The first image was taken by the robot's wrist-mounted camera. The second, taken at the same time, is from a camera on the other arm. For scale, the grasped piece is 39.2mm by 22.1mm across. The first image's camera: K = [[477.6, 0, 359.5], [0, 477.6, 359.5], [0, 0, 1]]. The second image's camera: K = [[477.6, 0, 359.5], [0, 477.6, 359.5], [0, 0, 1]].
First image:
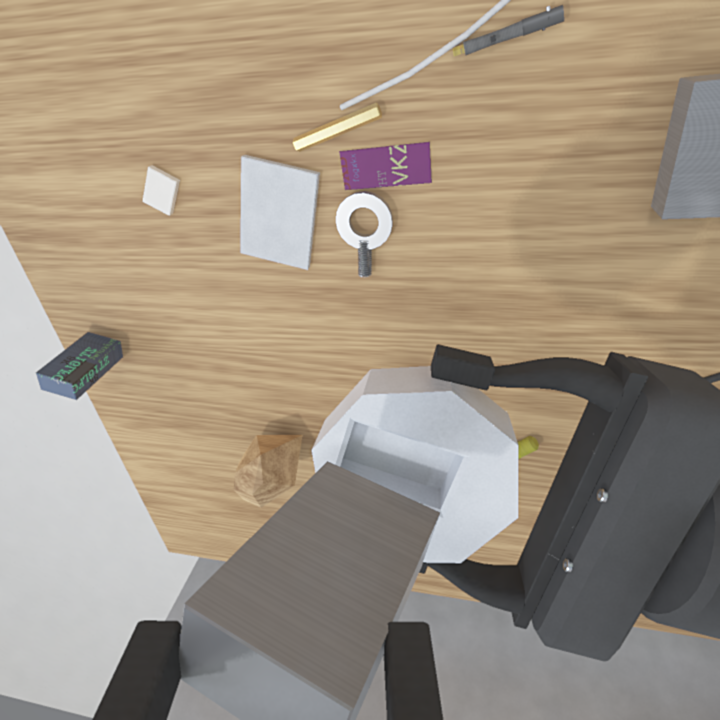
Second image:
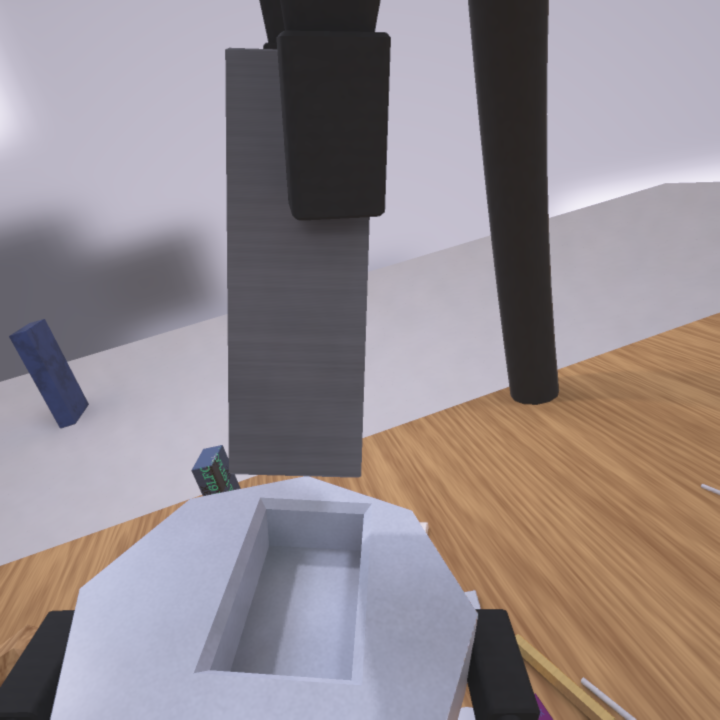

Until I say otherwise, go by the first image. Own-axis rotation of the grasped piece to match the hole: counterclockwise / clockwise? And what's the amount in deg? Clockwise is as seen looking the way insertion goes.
3.4° clockwise

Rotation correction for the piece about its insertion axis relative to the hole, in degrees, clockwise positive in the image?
+3.4

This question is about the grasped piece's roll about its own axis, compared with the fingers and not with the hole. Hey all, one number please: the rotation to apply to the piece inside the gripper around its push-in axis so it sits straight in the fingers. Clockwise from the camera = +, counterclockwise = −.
-13.0°

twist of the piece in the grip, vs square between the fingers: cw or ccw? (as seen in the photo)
cw

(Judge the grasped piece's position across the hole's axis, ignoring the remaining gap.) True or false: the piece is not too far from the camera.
True

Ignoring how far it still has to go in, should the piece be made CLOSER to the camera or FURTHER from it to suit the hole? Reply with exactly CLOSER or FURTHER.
FURTHER

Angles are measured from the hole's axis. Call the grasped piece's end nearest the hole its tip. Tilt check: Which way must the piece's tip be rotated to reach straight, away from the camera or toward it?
The tip must be rotated 2.8° toward the camera.

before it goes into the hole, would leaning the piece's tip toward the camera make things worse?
no

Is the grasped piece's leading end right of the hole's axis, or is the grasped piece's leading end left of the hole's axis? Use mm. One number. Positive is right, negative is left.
-6.1

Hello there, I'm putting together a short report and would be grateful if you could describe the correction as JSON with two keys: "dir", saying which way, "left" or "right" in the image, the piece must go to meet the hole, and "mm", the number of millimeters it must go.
{"dir": "right", "mm": 6.1}

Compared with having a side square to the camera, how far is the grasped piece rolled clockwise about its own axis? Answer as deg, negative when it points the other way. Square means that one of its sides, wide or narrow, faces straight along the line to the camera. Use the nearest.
-14.0
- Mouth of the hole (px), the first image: [398, 469]
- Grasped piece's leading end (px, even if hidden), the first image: [374, 512]
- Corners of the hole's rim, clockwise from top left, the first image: [353, 423], [464, 459], [440, 512], [336, 478]
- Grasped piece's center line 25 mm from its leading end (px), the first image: [341, 561]
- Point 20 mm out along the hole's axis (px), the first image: [394, 502]
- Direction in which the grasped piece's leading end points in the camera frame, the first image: [0.39, -0.26, 0.88]
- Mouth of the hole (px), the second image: [300, 571]
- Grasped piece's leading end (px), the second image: [307, 440]
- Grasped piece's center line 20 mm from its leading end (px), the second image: [308, 345]
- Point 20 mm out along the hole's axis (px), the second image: [297, 499]
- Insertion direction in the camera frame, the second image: [-0.02, 0.92, 0.40]
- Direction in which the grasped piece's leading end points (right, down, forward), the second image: [-0.03, 0.99, 0.14]
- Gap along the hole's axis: 30.0 mm
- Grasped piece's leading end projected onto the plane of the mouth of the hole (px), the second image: [310, 549]
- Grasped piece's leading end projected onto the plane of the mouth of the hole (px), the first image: [383, 461]

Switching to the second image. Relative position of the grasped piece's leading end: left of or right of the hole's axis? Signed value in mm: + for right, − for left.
2.6

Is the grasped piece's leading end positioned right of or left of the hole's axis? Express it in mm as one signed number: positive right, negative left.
2.6

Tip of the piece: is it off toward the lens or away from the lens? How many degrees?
Toward the lens, 15.2°

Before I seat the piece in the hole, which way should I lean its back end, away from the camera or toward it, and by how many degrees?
Toward the camera, by 15.2 degrees.
